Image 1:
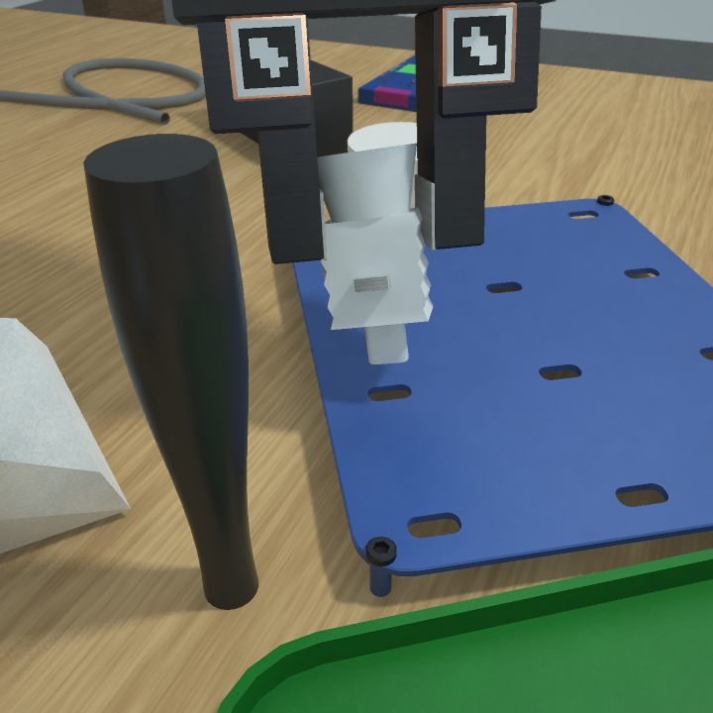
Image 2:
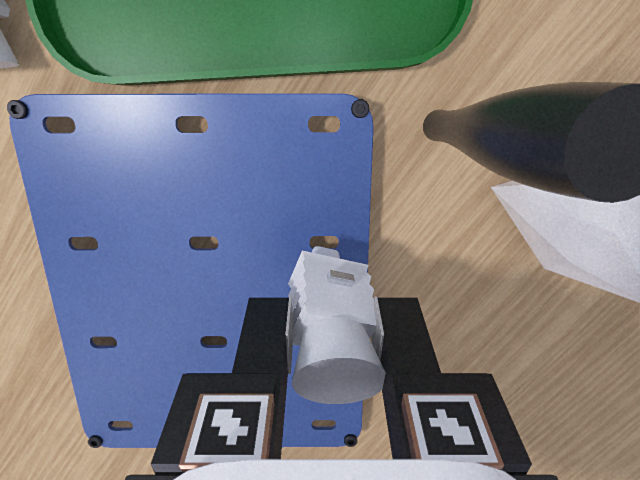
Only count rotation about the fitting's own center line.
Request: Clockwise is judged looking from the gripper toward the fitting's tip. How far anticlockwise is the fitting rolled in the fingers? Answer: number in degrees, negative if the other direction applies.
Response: -19
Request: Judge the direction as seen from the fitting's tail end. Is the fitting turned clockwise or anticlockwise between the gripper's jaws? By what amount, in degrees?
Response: 19 degrees clockwise
